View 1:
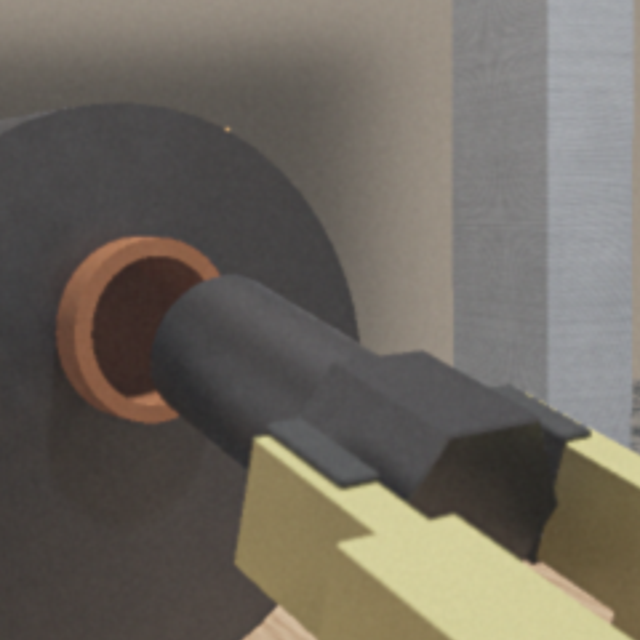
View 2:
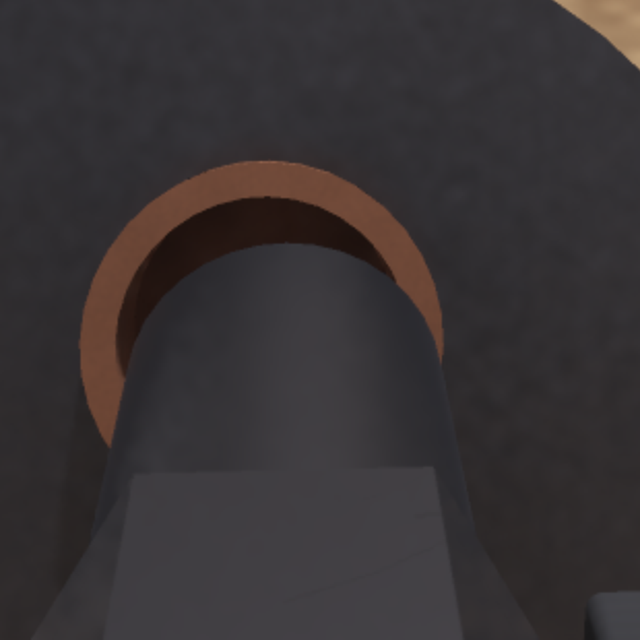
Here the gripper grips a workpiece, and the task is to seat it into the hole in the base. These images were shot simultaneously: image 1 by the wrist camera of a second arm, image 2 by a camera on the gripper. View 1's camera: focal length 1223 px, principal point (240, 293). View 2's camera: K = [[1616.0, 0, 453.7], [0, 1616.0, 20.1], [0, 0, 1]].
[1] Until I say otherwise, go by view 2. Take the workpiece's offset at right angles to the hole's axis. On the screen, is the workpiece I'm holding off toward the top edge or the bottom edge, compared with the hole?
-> bottom
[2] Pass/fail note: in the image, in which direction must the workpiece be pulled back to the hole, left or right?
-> Left
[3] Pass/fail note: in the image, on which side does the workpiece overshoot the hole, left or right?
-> Right
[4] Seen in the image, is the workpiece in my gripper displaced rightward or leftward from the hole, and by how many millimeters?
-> Rightward, 2.1 mm
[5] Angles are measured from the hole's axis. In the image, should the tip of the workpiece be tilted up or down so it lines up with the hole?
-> down
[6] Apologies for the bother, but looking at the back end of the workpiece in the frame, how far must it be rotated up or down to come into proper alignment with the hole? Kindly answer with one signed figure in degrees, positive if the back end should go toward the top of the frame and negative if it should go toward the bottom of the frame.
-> +18°
